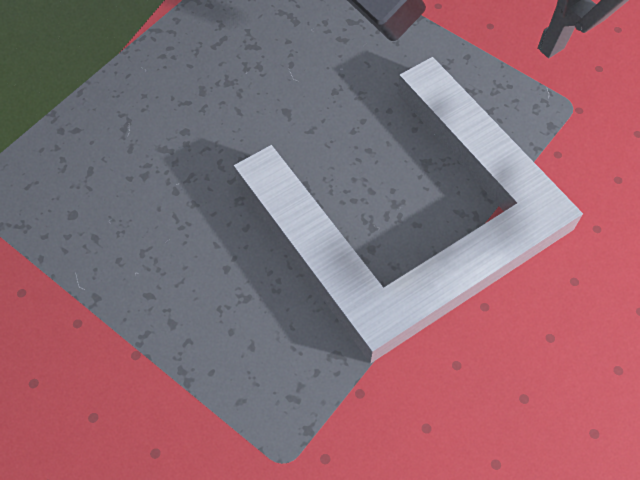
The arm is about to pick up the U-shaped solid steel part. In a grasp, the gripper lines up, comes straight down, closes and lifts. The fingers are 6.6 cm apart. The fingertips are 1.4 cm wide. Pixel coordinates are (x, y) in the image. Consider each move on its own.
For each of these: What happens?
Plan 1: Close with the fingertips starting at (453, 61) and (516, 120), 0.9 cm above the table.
The fingers miss it, and close on air.
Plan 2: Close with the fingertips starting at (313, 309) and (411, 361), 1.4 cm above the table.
It slips out as the fingers close.
